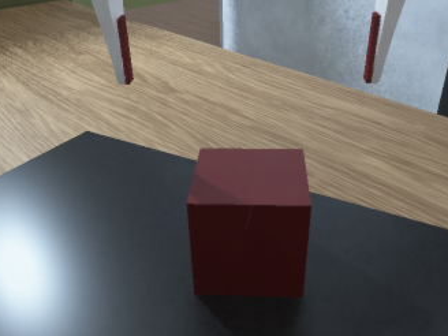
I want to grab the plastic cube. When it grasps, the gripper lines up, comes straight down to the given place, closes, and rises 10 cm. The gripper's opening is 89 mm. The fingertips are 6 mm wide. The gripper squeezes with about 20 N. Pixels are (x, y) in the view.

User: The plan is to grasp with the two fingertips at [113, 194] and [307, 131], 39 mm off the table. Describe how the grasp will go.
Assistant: It slips out as the fingers close.
